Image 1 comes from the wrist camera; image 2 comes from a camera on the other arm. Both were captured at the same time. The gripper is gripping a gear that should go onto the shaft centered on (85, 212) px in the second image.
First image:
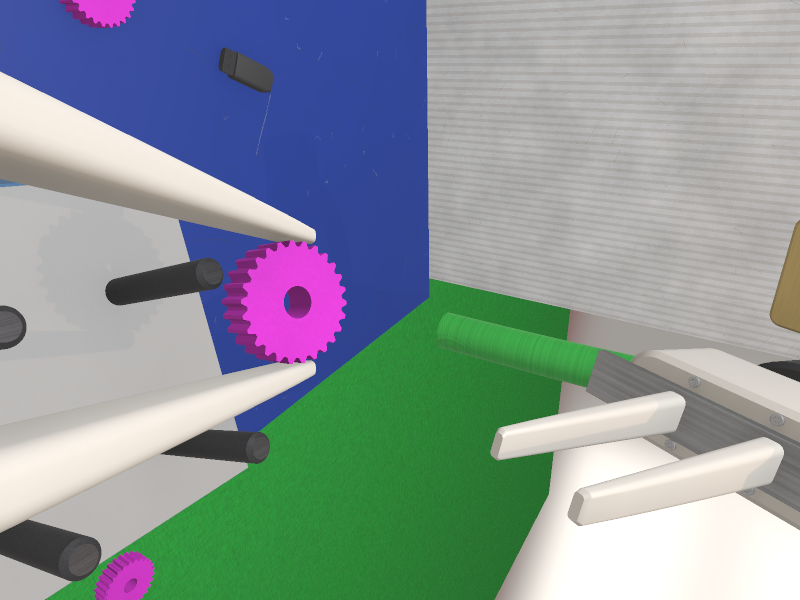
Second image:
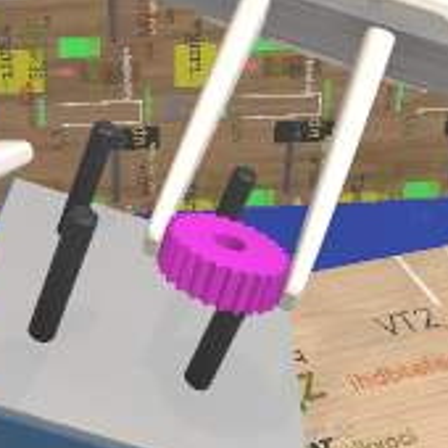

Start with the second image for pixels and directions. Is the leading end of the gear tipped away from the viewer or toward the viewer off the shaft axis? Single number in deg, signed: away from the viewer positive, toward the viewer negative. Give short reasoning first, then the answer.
If it were straight, the gear would be seen about 54° from end-on
It's seen about 65° from end-on
Its rear end leans 65 - 54 = 11° away from the viewer, so its leading end points toward the viewer
Final answer: -11
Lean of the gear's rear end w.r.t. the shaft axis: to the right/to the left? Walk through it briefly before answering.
Leading end at (217, 278)
10 mm back along its center line: (228, 246)
If it were straight, that would be at (230, 251)
The difference has a component of 2.9 px to the left
At about 3.73 px/mm, that's 2.9 / 3.73 = 0.8 mm
Its rear end leans asin(0.8 / 10) = 5° that way, so its leading end points to the right
Final answer: Left
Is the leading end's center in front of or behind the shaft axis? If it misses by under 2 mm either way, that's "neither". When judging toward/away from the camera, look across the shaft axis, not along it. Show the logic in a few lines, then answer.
The second image: leading end at (217, 278), shaft at (85, 212)
The first image: leading end at (276, 302), shaft at (261, 448)
Let g be the gap along the axis, d the offset away from the second image's camera, and s the offset to the right in the second image
s ≈ 41.6 mm
In the second image it looks -4.7 mm out along the axis: 0.81 g + 0.58 d - 0.06 s = -4.7
In the first image it looks -1.2 mm out along the axis: 0.67 g - 0.7 d - 0.25 s = -1.2
Solving: g = 4.0 mm, d = -9.3 mm
Final answer: In front
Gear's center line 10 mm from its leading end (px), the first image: (295, 302)
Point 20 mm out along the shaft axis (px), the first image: (311, 451)
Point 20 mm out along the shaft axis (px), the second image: (105, 157)
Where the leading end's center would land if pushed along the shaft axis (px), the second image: (212, 289)
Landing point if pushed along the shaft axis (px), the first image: (267, 303)
